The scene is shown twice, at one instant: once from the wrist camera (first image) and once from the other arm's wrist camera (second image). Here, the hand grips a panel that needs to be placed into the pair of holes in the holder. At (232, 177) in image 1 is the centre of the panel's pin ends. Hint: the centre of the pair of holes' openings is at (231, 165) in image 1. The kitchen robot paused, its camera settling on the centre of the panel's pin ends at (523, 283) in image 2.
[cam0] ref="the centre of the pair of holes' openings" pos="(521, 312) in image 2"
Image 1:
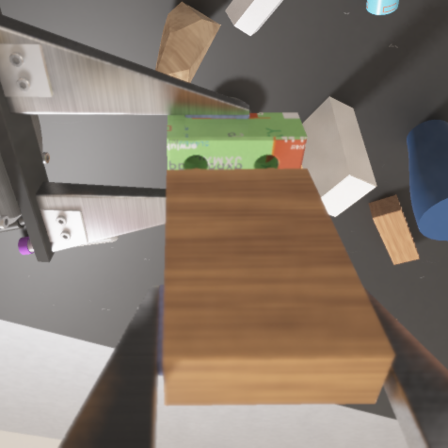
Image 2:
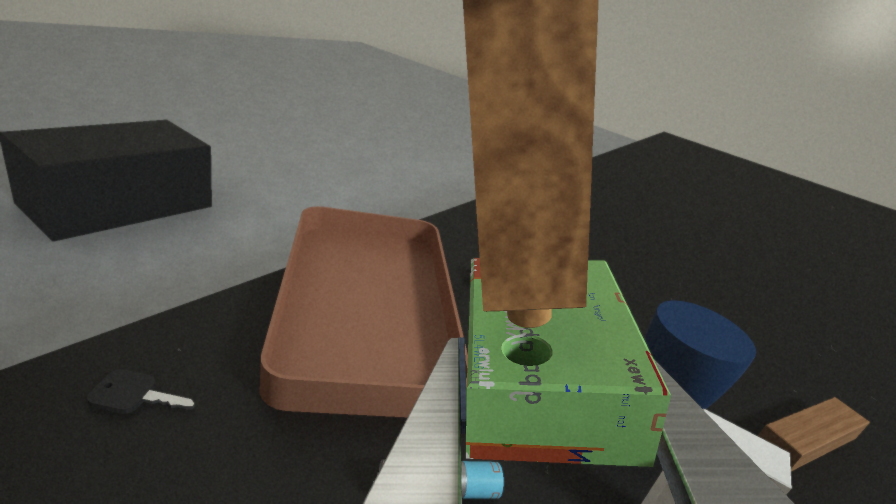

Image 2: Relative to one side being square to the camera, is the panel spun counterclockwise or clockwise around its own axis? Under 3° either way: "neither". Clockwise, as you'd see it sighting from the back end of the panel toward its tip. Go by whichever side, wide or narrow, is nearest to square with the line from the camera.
counterclockwise
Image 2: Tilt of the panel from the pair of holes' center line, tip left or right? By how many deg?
right, 5°
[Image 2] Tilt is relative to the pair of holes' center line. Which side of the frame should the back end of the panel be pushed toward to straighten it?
Right
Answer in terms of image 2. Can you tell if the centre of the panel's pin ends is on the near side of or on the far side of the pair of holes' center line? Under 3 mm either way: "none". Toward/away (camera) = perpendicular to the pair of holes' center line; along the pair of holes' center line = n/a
none
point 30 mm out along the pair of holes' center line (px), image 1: (241, 228)
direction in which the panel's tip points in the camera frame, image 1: [-0.01, -0.57, 0.82]
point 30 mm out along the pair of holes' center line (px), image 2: (532, 155)
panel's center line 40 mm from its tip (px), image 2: (518, 46)
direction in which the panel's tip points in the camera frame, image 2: [0.09, 0.90, 0.43]
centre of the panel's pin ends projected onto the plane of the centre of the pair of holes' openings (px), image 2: (521, 312)
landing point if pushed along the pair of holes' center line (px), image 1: (230, 165)
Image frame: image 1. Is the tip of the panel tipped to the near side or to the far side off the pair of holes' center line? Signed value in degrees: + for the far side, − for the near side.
+4
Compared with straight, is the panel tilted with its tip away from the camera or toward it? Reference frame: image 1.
It's tilted with its tip away from the camera.
